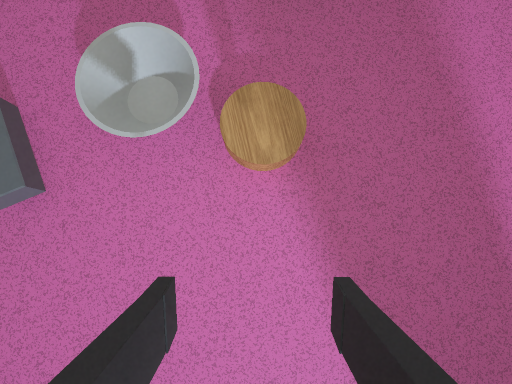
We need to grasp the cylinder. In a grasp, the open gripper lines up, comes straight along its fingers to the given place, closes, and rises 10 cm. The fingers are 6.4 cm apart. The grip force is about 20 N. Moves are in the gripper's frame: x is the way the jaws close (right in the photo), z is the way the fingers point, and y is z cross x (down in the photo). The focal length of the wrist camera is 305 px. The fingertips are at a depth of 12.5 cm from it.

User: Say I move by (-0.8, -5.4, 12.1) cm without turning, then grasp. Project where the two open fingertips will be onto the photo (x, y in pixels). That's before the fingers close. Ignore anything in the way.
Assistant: (203, 152) and (286, 152)

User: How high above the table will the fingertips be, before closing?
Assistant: 1.0 cm

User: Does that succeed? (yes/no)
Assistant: no

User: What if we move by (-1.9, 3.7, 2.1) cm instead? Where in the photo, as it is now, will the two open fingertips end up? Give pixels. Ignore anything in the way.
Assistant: (152, 347) and (280, 347)

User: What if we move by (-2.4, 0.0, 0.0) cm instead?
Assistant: (117, 303) and (273, 303)

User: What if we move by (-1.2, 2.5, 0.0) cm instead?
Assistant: (151, 357) and (301, 357)
